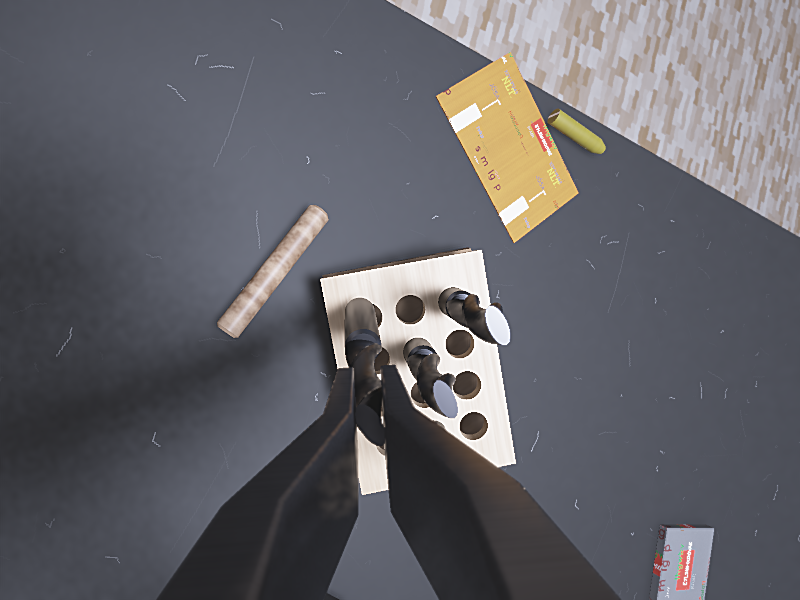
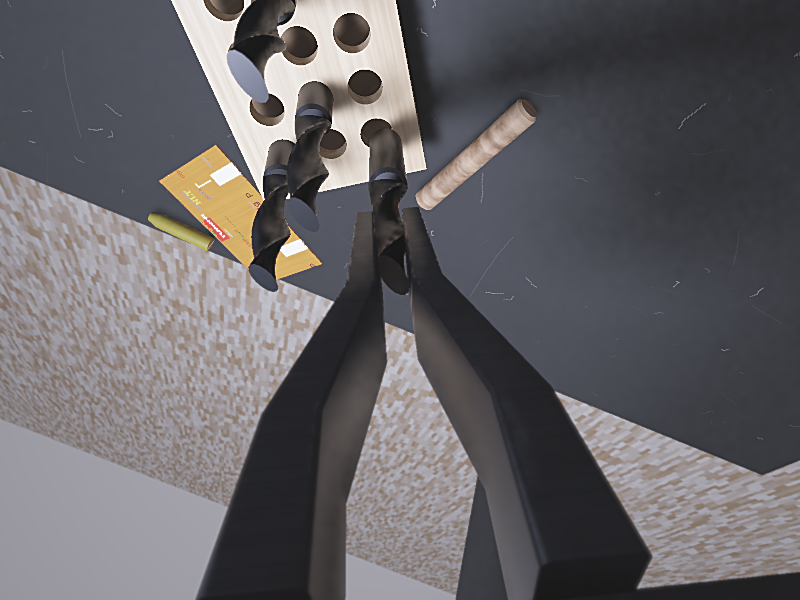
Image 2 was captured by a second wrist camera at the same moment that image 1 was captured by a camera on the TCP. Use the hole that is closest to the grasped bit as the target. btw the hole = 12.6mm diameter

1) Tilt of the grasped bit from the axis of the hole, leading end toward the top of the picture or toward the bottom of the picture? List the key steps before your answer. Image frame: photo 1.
Leading end at (359, 311)
50 mm back along its center line: (364, 355)
If it were straight, that would be at (359, 328)
The difference has a component of 27.1 px toward the bottom of the picture
At about 3.11 px/mm, that's 27.1 / 3.11 = 8.7 mm
Its rear end leans asin(8.7 / 50) = 10° that way, so its leading end points toward the top of the picture
Answer: Up
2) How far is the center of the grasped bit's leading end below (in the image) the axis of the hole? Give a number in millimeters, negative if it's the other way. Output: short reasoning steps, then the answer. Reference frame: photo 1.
Leading end at (359, 311), hole at (367, 317)
Gap along the axis ≈ 2.1 mm
Pushed straight in, it lands at (359, 310)
Its miss has a component of 7.3 px toward the top of the picture
Scale that way ≈ 2.38 px/mm
Offset = 7.3 / 2.38 = 3.1 mm
Answer: -3.1
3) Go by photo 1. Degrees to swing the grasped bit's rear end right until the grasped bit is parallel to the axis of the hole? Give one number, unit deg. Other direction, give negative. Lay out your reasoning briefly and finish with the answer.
Leading end at (359, 311)
50 mm back along its center line: (364, 355)
If it were straight, that would be at (359, 328)
The difference has a component of 4.1 px right
At about 3.15 px/mm, that's 4.1 / 3.15 = 1.3 mm
Its rear end leans asin(1.3 / 50) = 1° that way, so its leading end points left
Answer: -1
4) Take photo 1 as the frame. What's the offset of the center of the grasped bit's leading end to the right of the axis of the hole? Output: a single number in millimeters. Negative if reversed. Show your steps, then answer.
Leading end at (359, 311), hole at (367, 317)
Gap along the axis ≈ 2.1 mm
Pushed straight in, it lands at (359, 310)
Its miss has a component of 7.6 px left
Scale that way ≈ 2.4 px/mm
Offset = 7.6 / 2.4 = 3.2 mm
Answer: -3.2
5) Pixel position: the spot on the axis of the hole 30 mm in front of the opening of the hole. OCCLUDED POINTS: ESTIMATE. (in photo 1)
(368, 328)
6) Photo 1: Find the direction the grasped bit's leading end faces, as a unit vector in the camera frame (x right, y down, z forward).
[-0.10, -0.26, 0.96]
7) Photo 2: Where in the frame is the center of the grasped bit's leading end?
(385, 143)
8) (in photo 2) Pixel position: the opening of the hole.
(376, 134)
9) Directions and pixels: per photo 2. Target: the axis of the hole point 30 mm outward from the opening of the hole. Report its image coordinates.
(380, 176)
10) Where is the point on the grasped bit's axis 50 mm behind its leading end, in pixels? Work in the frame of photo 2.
(388, 196)
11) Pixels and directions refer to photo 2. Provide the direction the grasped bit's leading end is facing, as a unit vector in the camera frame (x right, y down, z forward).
[-0.04, -0.57, 0.82]
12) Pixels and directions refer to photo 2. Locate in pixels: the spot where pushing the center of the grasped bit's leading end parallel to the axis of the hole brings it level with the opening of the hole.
(385, 140)
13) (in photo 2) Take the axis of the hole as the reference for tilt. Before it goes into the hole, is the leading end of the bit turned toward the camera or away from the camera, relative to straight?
away
